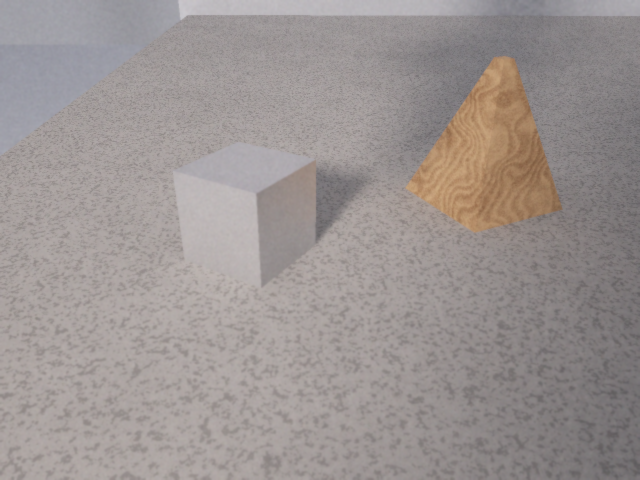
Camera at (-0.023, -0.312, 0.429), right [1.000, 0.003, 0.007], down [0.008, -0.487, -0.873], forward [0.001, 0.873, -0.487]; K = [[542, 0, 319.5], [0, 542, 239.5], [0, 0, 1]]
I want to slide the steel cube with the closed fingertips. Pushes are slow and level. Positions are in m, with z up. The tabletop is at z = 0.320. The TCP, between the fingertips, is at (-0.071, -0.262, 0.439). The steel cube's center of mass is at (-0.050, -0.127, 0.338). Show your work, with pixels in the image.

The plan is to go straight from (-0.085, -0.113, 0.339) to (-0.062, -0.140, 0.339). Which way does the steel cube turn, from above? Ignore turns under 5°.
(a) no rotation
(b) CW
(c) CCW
Center of mass: (249, 210)
Path: (165, 192) to (210, 224)
Looking along the push, its line passes 0.018 m right of the center of mass.
Pushing on the right turns it counterclockwise.
Answer: c
